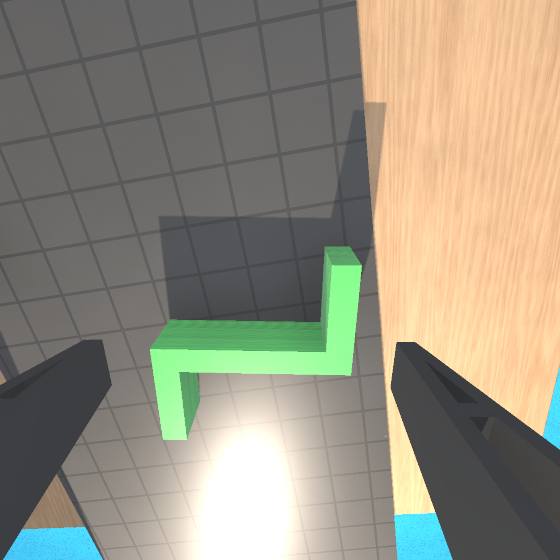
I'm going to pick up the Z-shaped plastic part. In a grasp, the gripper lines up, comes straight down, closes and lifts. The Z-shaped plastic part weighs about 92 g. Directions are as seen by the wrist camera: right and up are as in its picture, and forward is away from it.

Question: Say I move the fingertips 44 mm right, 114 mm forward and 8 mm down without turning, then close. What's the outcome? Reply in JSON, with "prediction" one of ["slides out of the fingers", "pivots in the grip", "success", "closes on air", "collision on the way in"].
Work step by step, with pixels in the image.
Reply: Open fingertips: (275, 331) and (405, 332)
Their height above the table: 11 mm
Way in: a finger hits the Z-shaped plastic part at (265, 350).
Answer: {"prediction": "collision on the way in"}

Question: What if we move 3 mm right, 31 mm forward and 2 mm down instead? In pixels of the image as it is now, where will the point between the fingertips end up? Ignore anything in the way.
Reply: (264, 349)

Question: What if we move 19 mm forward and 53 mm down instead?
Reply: (254, 514)

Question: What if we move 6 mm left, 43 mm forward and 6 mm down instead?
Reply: (244, 353)

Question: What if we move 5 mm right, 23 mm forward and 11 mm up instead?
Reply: (269, 313)
